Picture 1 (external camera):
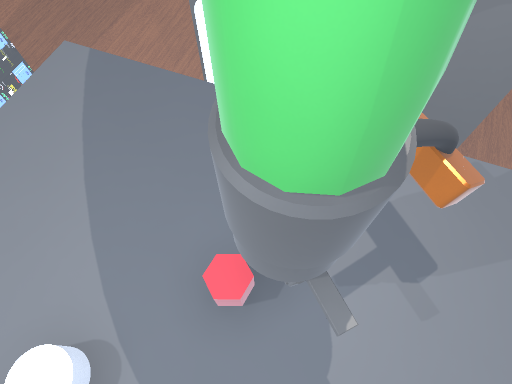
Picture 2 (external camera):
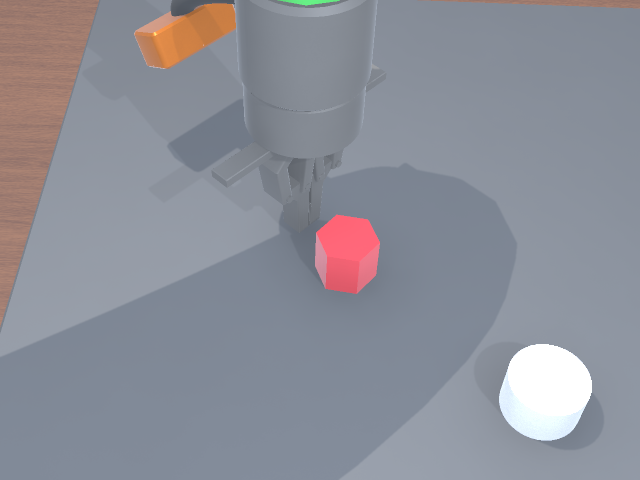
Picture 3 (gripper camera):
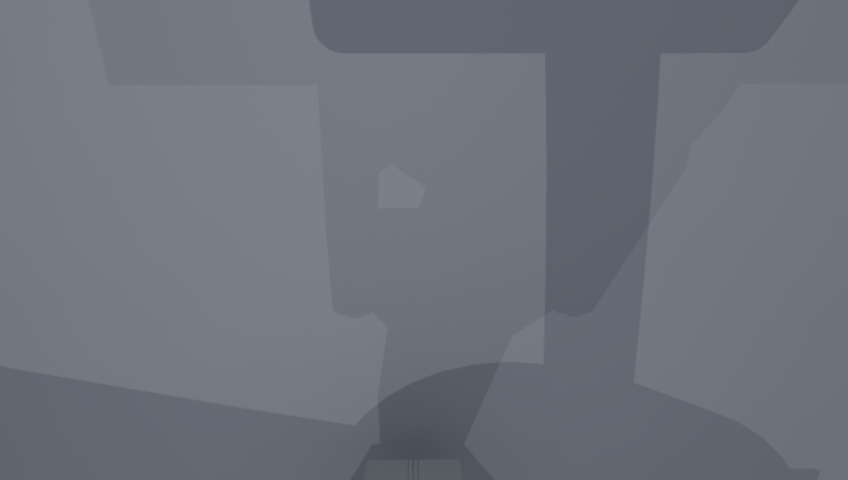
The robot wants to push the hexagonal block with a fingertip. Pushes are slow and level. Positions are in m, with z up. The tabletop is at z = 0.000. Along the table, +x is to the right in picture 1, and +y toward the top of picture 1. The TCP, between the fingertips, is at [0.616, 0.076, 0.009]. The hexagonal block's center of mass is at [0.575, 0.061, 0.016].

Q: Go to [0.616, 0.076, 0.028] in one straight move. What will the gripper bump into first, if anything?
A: Nothing
